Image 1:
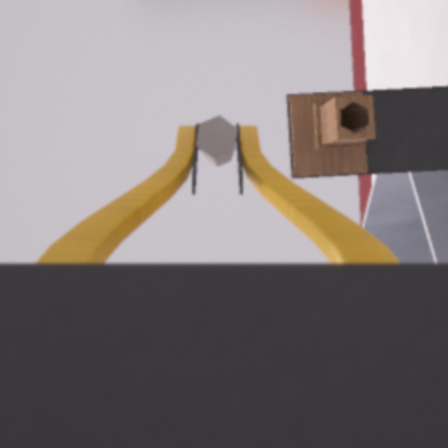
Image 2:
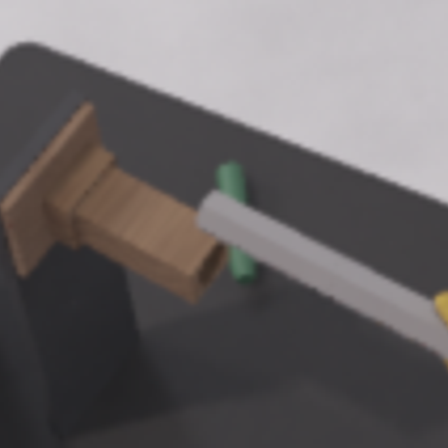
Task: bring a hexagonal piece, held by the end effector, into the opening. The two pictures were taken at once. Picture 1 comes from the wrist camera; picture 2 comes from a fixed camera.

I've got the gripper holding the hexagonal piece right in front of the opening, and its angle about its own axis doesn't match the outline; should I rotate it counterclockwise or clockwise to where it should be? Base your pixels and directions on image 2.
Rotate it 10.4° counterclockwise.
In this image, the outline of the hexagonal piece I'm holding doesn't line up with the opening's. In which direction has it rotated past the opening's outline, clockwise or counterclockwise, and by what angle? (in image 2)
Clockwise, 10.4°.
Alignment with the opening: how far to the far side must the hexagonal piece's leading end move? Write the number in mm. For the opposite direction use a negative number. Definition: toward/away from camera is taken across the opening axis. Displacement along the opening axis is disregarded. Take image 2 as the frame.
52.7
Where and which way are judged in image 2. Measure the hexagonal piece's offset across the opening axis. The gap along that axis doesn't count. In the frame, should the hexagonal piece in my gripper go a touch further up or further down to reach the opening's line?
down
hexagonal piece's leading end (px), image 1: (219, 152)
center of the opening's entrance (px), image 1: (355, 117)
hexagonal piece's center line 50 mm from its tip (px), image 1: (218, 144)
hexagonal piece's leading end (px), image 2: (207, 210)
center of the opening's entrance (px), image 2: (211, 266)
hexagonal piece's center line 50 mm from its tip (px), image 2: (390, 304)
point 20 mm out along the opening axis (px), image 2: (276, 302)
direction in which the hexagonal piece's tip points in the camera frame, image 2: [-0.85, -0.41, 0.32]
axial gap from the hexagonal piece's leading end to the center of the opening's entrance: 12.1 mm
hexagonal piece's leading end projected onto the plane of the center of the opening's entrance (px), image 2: (165, 187)
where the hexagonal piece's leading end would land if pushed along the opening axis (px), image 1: (219, 153)
